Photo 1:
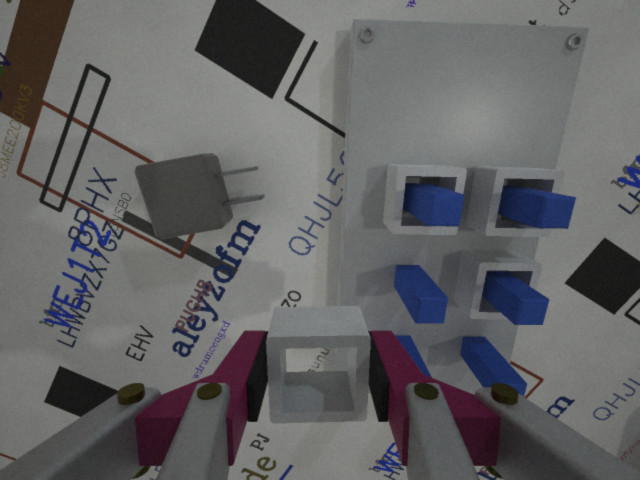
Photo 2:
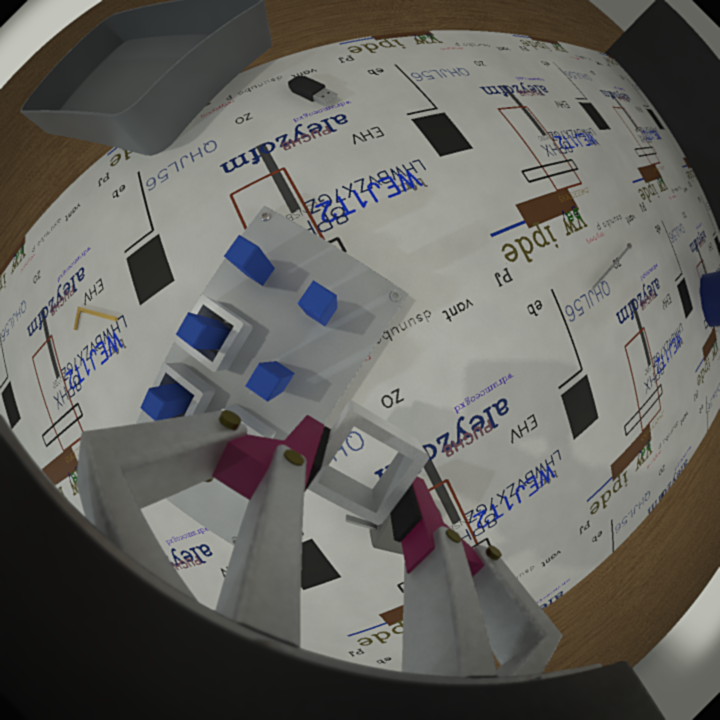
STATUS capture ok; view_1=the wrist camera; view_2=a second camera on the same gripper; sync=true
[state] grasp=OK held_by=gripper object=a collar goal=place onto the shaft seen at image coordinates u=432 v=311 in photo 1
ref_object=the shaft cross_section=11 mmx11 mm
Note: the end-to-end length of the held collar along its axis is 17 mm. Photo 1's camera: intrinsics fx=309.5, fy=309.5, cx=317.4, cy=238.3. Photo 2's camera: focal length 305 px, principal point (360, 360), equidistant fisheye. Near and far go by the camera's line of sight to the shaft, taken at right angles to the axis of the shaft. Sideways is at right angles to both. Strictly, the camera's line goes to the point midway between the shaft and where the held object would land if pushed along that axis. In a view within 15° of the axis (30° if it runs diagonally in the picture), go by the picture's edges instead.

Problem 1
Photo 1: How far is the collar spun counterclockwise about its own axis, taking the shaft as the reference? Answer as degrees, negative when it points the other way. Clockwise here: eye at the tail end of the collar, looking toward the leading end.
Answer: 1.5
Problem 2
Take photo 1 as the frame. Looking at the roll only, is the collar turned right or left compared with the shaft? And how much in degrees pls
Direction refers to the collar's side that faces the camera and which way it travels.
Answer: Left, 1.5°
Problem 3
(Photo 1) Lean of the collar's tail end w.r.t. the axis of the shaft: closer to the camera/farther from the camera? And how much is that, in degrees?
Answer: Closer, 1.6°
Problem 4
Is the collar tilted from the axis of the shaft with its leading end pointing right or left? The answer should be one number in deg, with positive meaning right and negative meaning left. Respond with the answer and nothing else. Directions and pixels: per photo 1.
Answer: -1.7
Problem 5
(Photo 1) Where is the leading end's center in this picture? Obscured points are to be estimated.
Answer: (316, 344)
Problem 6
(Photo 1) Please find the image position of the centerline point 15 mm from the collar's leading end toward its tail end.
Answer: (318, 376)
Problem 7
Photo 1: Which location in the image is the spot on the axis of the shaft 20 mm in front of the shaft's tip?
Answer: (455, 344)
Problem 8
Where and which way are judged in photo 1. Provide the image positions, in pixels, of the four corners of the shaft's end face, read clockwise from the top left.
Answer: (421, 299), (446, 300), (443, 322), (418, 322)
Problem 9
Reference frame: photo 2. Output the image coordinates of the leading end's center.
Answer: (363, 452)
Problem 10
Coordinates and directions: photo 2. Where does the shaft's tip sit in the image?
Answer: (262, 382)
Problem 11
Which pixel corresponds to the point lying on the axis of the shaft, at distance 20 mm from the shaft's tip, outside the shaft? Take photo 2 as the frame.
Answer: (247, 388)
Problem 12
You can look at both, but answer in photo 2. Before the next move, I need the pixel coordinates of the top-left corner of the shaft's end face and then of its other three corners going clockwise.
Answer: (259, 365), (279, 379), (266, 399), (246, 385)
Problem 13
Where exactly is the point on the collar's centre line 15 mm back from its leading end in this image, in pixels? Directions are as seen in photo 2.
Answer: (365, 470)
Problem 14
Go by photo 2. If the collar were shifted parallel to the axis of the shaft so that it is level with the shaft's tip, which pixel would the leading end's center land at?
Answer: (359, 438)
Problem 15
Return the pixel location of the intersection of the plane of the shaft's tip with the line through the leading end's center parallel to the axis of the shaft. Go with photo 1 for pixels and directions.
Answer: (316, 314)
